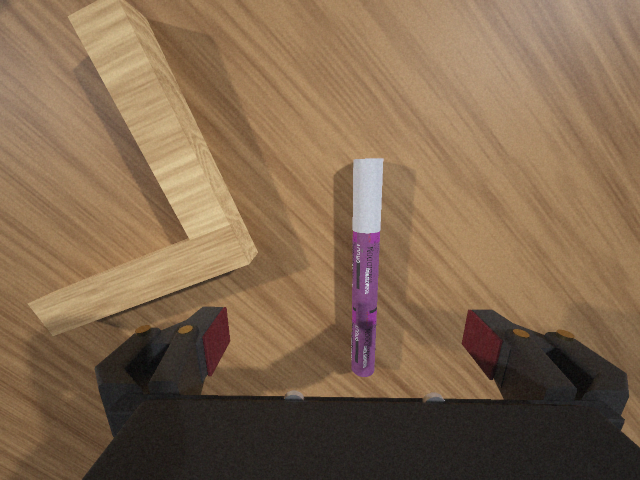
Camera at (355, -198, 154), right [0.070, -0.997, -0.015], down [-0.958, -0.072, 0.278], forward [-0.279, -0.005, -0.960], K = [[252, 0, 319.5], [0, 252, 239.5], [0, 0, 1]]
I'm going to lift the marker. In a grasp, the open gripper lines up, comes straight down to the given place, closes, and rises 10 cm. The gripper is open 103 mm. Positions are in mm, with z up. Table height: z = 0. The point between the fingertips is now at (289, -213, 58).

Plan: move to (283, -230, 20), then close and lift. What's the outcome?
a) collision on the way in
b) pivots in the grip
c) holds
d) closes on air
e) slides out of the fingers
d

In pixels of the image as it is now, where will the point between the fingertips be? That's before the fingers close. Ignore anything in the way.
(368, 297)

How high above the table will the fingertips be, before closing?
20 mm

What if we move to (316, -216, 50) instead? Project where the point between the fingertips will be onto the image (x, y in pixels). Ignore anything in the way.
(357, 262)

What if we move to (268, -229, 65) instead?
(380, 380)

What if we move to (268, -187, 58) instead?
(285, 361)

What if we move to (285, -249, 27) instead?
(405, 302)

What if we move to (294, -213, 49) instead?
(345, 305)

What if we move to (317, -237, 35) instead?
(395, 252)
